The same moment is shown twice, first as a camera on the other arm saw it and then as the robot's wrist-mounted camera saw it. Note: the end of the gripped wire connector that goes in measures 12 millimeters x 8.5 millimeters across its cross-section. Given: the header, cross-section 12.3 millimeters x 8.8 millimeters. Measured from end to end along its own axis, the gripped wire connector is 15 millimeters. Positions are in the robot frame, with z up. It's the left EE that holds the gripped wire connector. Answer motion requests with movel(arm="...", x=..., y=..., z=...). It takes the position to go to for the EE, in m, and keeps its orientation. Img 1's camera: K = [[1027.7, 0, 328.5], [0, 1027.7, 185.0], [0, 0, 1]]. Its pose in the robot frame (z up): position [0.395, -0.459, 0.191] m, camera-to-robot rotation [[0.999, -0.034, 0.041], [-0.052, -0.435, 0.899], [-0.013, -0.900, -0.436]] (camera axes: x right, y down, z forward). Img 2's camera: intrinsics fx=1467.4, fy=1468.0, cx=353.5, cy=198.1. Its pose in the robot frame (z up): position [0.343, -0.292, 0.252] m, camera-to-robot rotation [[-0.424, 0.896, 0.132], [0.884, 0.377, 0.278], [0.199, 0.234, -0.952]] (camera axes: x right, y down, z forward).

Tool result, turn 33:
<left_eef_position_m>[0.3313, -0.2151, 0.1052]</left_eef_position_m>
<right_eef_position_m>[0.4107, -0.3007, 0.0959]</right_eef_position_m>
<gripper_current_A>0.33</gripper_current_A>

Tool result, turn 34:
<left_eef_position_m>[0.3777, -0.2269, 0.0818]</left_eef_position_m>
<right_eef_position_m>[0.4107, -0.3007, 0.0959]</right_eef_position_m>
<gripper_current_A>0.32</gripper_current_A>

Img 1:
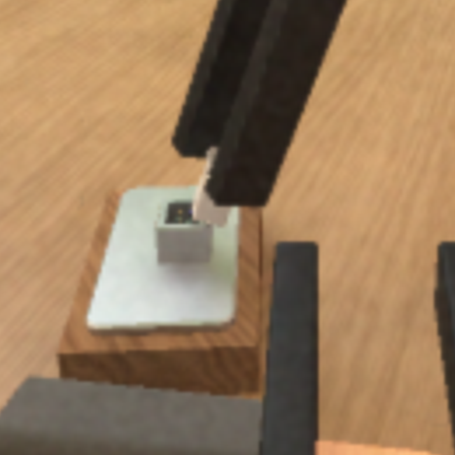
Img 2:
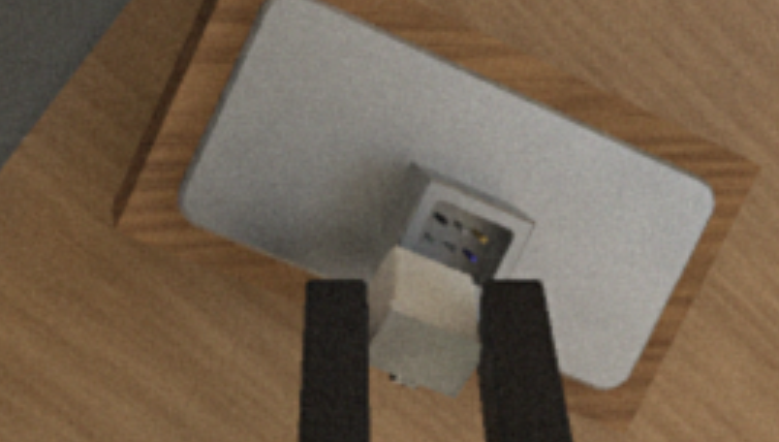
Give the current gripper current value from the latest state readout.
0.32 A
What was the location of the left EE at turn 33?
[0.3313, -0.2151, 0.1052]
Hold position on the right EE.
movel(arm="right", x=0.4107, y=-0.3007, z=0.0959)
